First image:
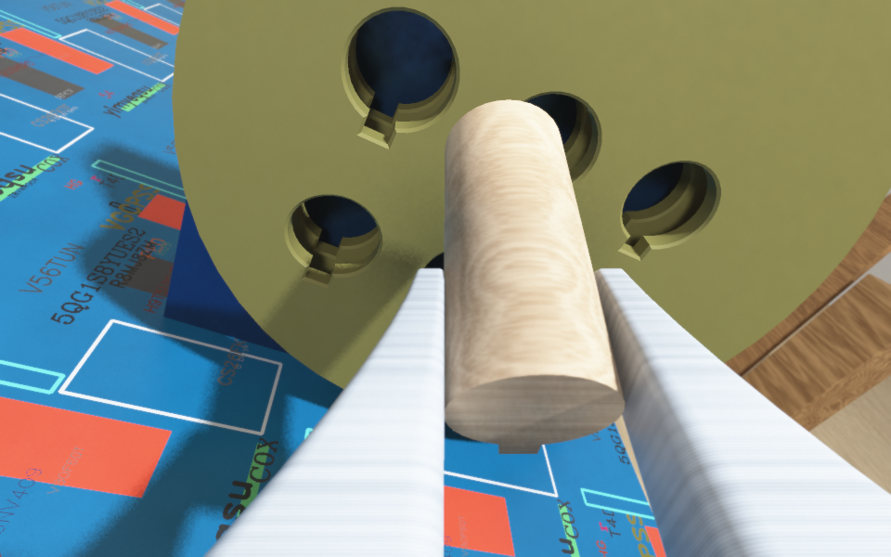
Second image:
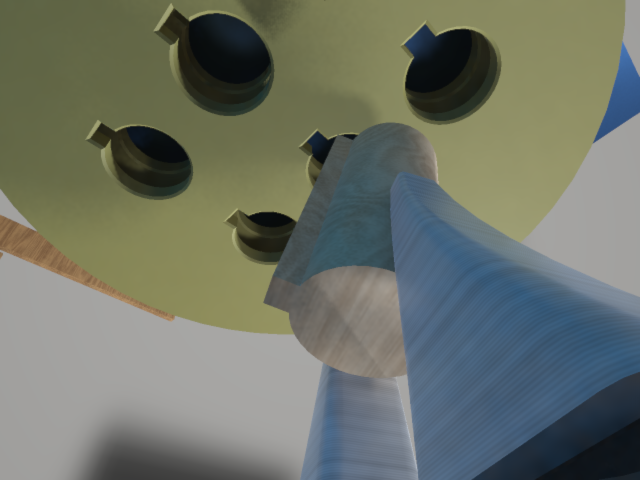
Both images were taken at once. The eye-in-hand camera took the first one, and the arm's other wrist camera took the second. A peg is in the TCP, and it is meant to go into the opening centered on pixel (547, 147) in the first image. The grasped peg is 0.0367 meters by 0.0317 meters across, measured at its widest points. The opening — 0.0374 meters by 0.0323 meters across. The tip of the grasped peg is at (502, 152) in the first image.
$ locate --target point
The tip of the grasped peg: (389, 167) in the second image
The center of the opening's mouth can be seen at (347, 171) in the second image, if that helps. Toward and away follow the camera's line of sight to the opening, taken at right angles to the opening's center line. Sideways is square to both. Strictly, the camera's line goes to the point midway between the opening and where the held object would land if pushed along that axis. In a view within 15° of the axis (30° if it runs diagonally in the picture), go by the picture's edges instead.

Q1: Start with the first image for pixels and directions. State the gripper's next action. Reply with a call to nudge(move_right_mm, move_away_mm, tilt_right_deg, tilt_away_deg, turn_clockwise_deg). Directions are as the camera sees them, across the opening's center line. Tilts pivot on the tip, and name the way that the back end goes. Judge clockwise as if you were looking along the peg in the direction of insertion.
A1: nudge(12.4, 14.4, 9, -13, 26)
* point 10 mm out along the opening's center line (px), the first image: (554, 159)
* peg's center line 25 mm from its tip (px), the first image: (509, 217)
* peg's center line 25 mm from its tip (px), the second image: (384, 203)
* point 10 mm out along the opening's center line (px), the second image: (350, 185)
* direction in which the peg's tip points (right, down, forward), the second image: [0.20, -0.57, 0.79]
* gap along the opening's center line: 21.2 mm
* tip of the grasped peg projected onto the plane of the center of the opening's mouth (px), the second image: (379, 137)
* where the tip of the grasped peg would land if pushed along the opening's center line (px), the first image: (493, 126)
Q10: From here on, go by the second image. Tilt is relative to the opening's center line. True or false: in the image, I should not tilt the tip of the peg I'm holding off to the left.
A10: False
